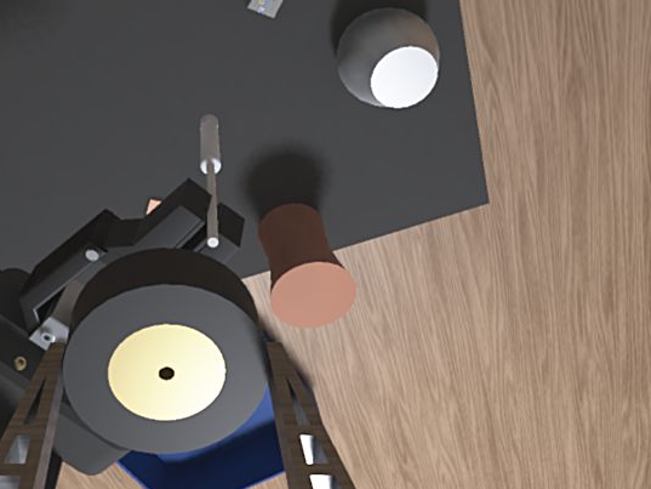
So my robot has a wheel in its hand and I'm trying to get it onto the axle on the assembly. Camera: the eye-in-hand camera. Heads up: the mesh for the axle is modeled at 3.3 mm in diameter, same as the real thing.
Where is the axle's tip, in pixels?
[213, 242]

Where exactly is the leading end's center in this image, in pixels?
[164, 328]

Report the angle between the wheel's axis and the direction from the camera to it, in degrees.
36.4 degrees

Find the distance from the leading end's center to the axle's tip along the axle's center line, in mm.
55.6 mm

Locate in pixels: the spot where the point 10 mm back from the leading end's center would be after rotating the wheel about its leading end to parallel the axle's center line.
[162, 356]

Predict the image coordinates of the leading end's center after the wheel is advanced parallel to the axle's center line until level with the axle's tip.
[173, 217]

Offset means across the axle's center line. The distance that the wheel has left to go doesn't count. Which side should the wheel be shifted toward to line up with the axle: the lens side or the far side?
the far side

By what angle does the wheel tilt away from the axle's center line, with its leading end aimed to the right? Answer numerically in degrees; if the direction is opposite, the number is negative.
-4.4

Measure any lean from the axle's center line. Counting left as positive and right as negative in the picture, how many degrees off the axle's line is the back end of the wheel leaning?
-4.4°

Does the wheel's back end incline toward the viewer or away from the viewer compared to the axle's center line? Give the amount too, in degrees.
toward, 0.3 degrees
